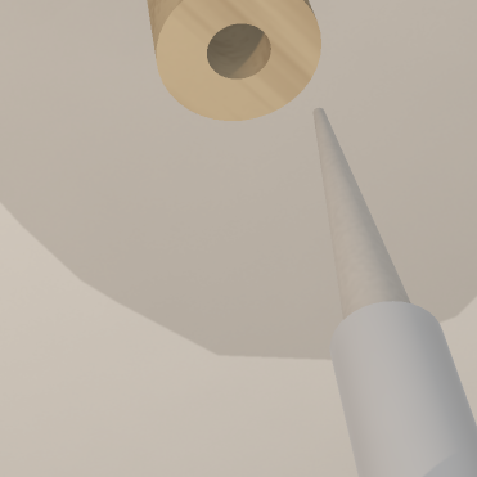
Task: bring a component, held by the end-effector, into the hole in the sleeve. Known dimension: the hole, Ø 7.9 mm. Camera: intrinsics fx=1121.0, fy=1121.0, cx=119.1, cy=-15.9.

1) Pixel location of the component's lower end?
(318, 112)

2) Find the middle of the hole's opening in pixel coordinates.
(238, 51)

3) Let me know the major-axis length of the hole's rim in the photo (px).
65

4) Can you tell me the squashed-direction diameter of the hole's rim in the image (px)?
55

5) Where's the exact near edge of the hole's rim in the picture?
(229, 25)

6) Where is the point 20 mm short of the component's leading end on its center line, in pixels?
(349, 218)

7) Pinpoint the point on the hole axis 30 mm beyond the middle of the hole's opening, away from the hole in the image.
(283, 207)

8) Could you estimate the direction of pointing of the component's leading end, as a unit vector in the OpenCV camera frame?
[0.00, -0.44, 0.90]

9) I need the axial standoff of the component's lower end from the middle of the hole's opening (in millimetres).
7.3

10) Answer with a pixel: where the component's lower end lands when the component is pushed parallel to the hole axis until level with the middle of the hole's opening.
(306, 79)

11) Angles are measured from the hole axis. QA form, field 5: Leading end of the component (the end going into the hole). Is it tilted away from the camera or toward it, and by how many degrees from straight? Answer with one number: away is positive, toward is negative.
2°

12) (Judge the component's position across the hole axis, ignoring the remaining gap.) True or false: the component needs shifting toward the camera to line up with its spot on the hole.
True

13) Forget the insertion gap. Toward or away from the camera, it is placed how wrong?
Too far away from the camera

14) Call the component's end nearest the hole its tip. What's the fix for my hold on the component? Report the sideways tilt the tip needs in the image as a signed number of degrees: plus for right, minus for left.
-2°

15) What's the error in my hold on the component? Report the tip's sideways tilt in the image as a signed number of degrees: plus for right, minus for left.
2°

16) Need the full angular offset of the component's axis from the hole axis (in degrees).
3
